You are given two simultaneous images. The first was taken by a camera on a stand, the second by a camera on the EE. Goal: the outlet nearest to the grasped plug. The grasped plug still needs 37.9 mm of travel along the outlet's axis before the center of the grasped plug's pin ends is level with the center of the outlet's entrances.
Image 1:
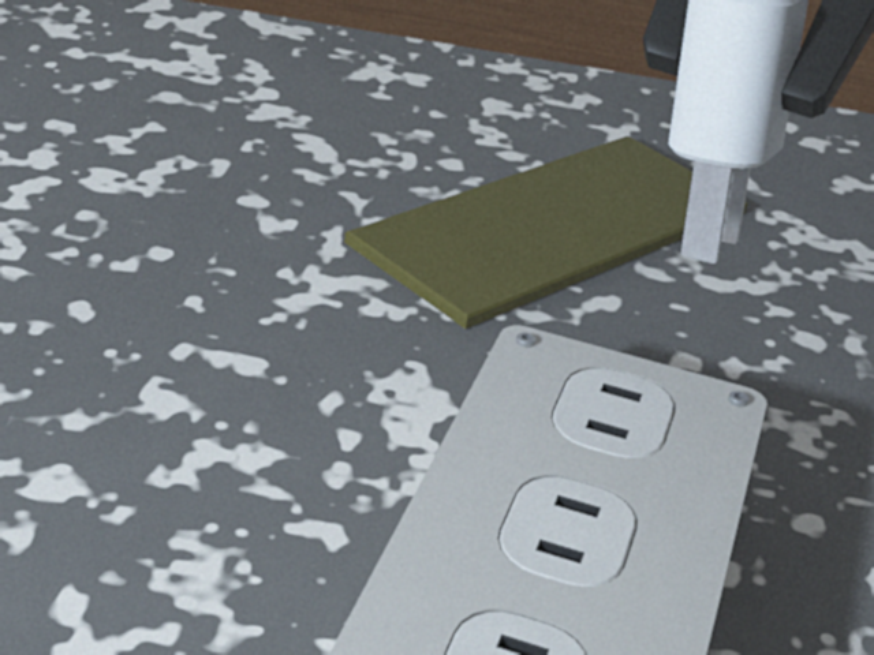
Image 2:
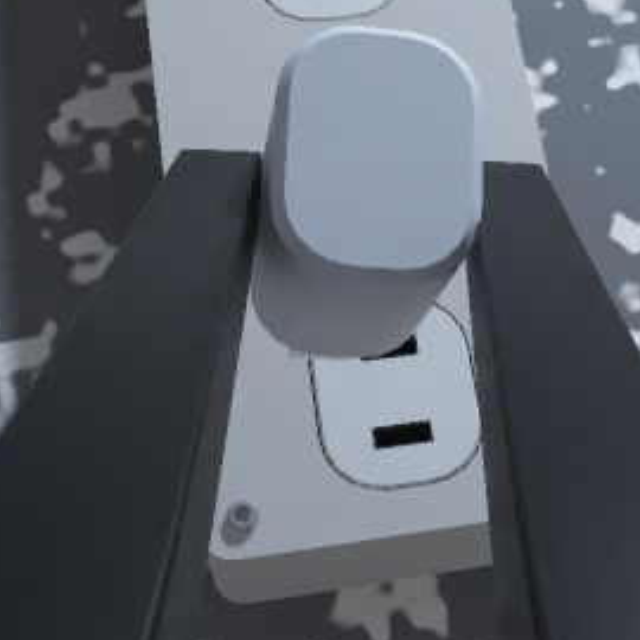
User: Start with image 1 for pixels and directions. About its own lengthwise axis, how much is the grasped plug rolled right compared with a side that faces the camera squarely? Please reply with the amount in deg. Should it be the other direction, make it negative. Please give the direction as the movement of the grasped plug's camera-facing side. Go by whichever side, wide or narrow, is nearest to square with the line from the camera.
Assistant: -14
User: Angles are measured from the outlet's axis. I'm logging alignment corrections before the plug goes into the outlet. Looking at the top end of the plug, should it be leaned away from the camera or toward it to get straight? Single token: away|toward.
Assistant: toward
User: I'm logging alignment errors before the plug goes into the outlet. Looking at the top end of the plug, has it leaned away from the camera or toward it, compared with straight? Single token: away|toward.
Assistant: away
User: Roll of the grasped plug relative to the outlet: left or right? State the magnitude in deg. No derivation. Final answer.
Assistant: Left, 10°
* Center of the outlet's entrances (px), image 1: [614, 410]
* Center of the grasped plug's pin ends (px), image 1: [709, 249]
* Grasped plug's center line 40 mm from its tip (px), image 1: [745, 25]
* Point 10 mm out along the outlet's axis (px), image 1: [624, 368]
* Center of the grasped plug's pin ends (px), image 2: [320, 297]
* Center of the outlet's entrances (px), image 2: [395, 390]
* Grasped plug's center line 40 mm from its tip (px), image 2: [370, 175]
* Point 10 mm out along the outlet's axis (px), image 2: [398, 362]
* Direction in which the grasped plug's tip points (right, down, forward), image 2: [-0.25, 0.26, 0.93]
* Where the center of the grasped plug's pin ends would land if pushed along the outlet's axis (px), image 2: [323, 416]
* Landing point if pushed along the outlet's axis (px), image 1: [667, 418]
